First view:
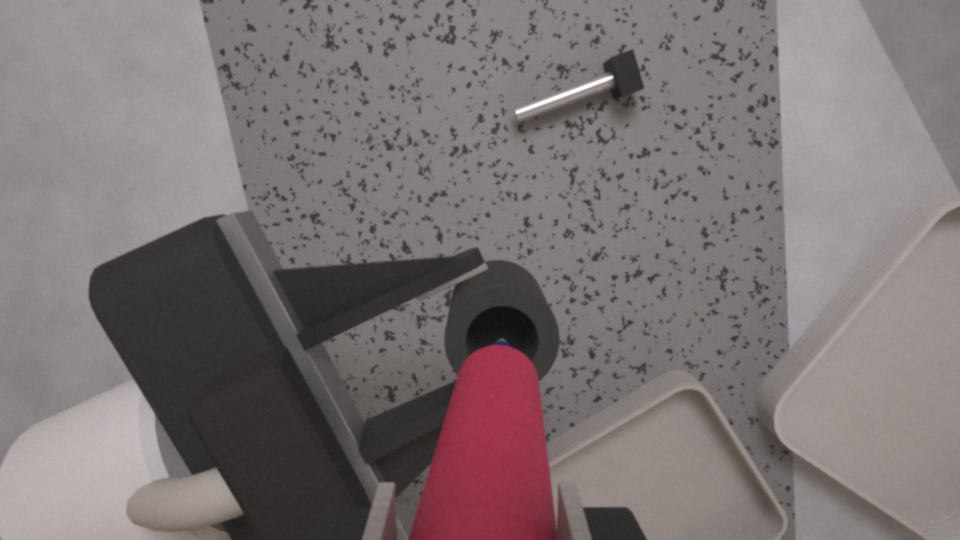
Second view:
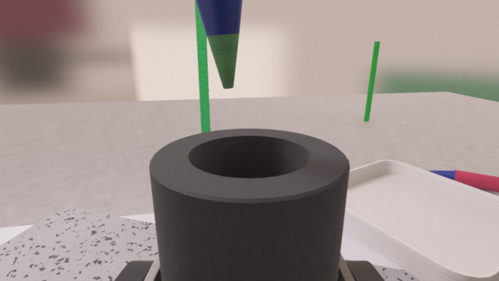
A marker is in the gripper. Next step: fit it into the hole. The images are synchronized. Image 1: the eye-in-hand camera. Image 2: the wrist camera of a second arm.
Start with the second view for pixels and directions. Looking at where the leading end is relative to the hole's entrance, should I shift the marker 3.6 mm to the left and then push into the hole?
Not yet. That move goes the wrong way. Tilt the marker's rear end 4° to the right and 2° away from the viewer, pivoting on its leading end. Move the marker 3.6 mm to the right. Then guide it straight in.
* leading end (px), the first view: x=501, y=341
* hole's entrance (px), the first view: x=502, y=341
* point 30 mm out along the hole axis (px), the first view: x=507, y=380
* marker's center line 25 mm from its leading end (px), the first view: x=499, y=371
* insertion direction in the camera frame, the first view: [-0.01, -0.20, 0.98]
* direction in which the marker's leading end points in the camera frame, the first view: [0.06, -0.15, 0.99]
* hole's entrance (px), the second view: x=249, y=152
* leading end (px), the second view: x=228, y=87
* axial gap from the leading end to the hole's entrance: 11.4 mm
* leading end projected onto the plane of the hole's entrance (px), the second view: x=229, y=151
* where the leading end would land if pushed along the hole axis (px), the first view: x=500, y=329
